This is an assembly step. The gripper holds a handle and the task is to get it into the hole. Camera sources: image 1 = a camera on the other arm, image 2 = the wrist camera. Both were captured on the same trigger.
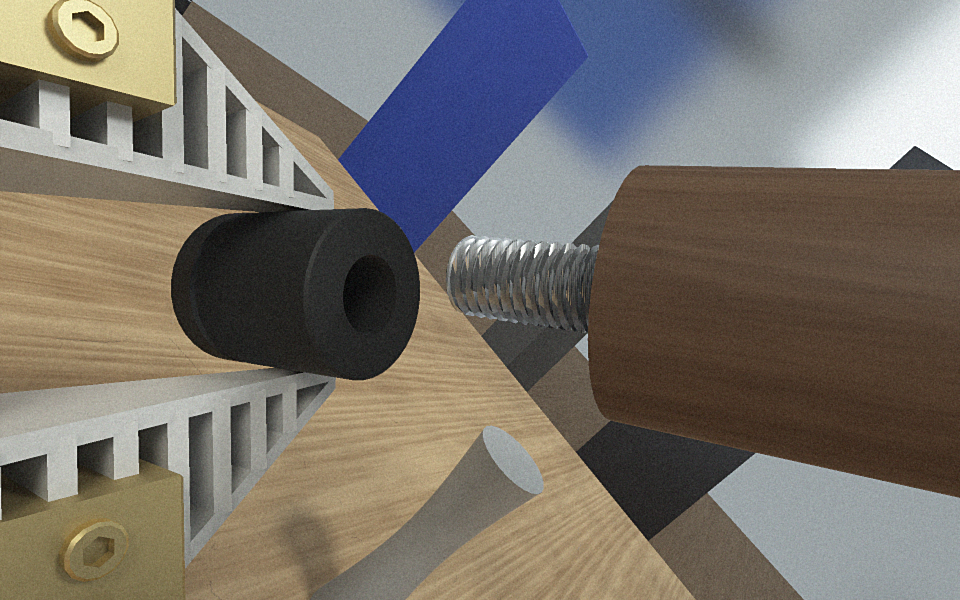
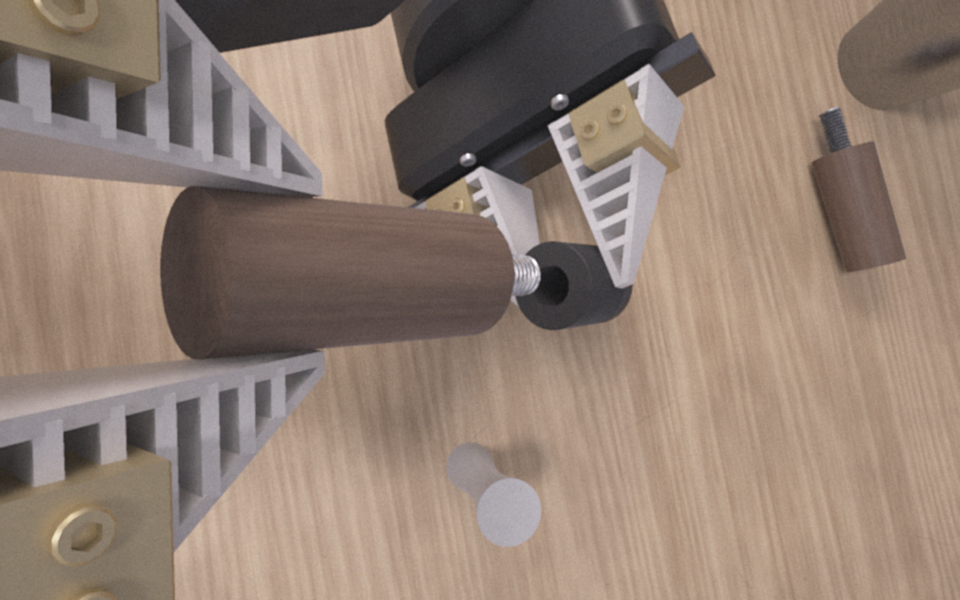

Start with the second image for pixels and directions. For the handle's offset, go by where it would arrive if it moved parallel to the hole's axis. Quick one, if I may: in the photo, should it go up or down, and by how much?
Down, 2.9 mm
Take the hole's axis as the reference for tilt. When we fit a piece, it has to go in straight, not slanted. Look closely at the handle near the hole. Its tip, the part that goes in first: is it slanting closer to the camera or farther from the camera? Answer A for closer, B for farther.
A
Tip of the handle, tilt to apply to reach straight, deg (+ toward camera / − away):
-4°
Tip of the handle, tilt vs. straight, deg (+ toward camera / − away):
4°
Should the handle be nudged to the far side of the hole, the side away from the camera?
Yes
